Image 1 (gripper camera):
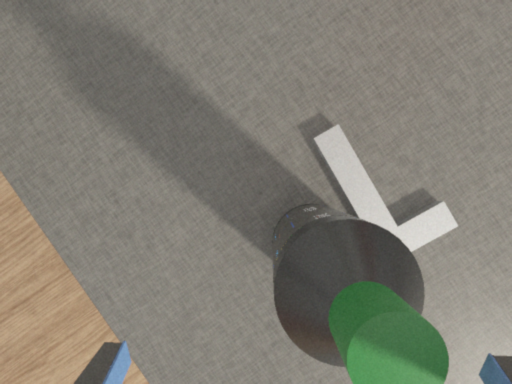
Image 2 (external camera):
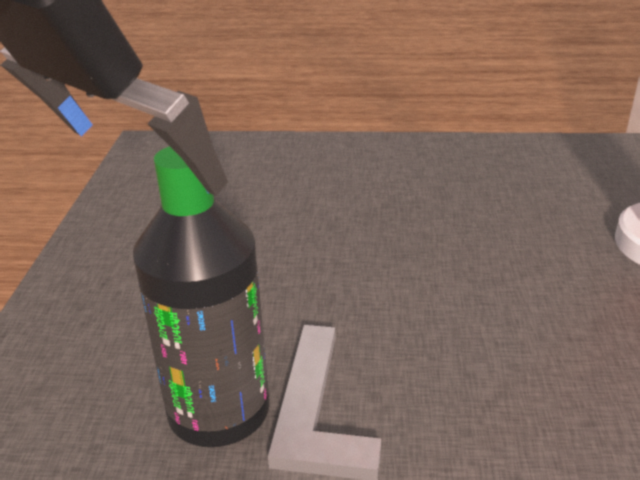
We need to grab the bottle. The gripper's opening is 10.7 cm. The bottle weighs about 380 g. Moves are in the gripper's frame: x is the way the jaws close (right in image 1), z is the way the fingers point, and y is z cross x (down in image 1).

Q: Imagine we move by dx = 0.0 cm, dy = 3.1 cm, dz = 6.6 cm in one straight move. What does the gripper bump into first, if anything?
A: The bottle

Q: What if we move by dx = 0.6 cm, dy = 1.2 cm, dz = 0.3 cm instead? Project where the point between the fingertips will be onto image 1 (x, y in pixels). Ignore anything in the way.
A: (317, 375)

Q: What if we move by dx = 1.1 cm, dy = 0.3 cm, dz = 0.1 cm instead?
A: (334, 362)
